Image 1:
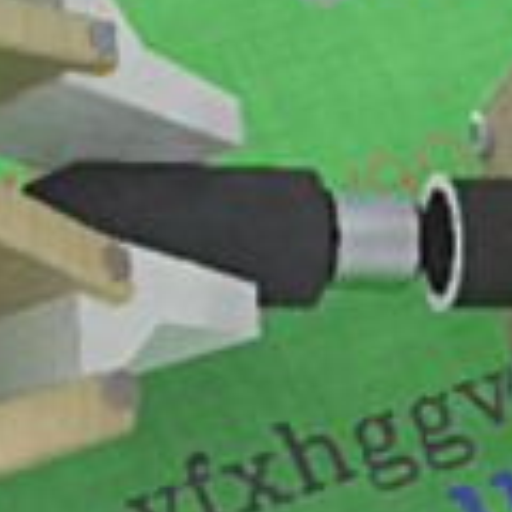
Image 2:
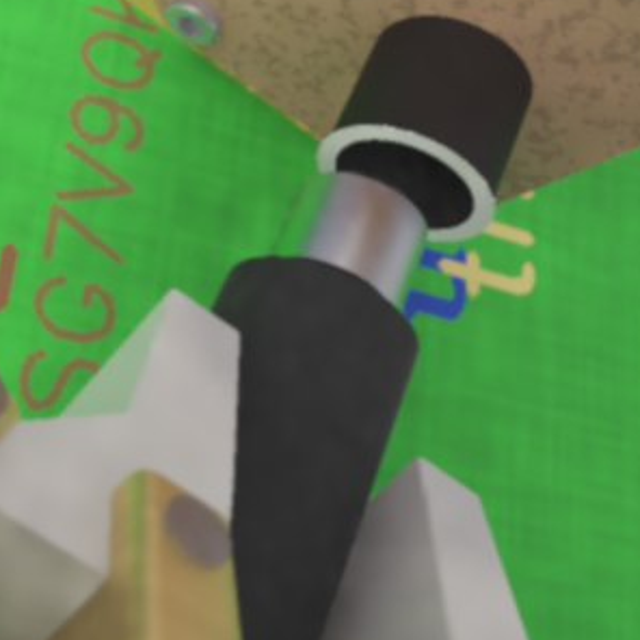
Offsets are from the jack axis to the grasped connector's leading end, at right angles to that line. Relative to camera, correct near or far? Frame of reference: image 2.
Near

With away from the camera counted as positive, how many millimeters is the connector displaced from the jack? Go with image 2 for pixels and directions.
2 mm

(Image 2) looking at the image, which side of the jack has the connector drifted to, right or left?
left

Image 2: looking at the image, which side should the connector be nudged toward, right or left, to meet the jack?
right

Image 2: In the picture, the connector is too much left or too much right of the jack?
Too much left

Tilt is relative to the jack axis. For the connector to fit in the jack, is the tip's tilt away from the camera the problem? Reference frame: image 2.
Yes
